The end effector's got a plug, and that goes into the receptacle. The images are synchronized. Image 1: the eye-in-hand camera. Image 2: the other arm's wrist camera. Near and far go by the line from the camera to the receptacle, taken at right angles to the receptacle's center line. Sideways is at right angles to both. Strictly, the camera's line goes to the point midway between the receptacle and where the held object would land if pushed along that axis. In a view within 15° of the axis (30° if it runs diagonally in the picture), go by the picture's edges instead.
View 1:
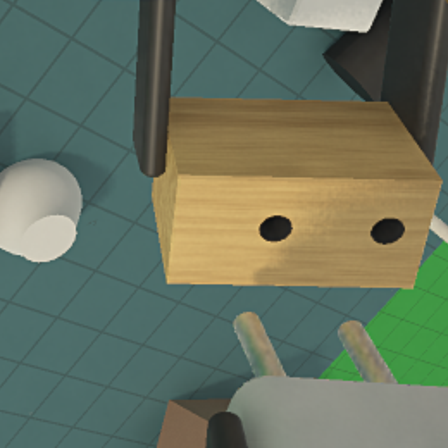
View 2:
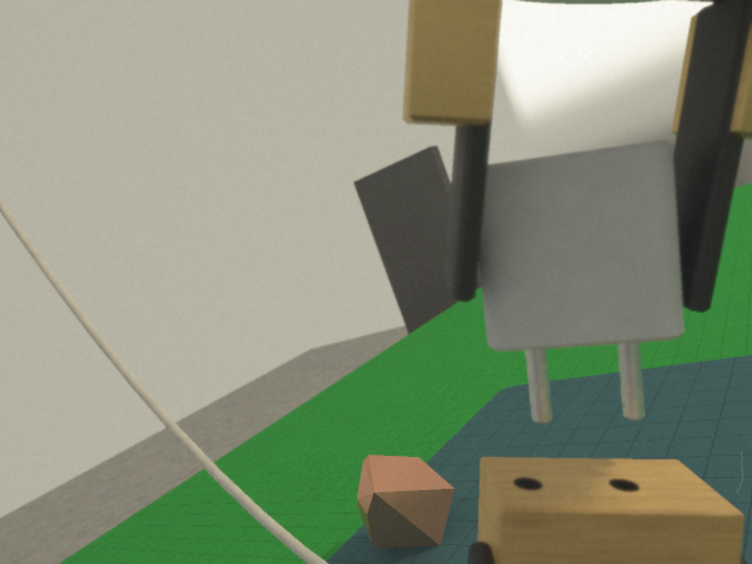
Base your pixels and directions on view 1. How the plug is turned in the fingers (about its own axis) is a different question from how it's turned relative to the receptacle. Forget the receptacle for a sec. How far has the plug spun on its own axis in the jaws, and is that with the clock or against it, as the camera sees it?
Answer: 12 degrees with the clock
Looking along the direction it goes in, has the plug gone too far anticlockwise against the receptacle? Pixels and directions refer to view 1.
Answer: No
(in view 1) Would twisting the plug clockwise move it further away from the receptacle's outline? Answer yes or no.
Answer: Yes
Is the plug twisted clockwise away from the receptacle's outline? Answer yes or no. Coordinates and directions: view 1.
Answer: Yes
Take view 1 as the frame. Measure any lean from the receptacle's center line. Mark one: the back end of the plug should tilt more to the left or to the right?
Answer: left
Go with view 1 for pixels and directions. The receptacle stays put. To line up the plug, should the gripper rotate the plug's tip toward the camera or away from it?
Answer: Rotate the tip 3° away from the camera.
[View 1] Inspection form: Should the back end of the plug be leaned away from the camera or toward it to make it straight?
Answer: The back end should be leaned 3° toward the camera.
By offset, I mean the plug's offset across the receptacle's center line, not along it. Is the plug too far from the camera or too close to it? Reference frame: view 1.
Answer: Too far from the camera, by 8.7 mm.
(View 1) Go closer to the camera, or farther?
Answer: Closer.
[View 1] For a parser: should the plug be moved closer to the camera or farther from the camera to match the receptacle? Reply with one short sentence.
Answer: It should be moved closer to the camera.
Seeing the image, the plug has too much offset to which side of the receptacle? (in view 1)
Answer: The left
